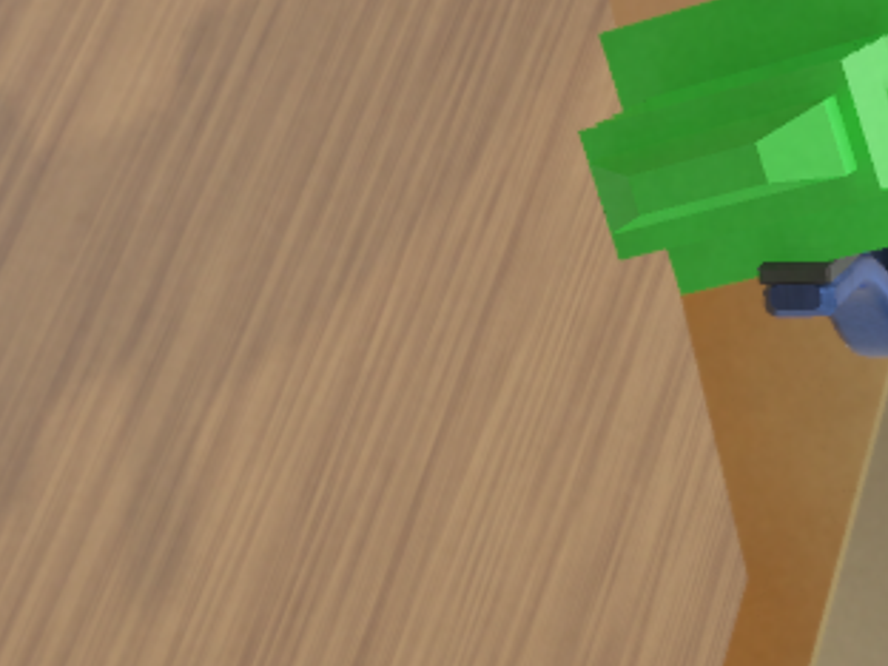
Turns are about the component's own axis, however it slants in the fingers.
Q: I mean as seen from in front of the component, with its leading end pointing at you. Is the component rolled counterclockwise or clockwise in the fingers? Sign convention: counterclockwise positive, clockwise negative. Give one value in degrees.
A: 13
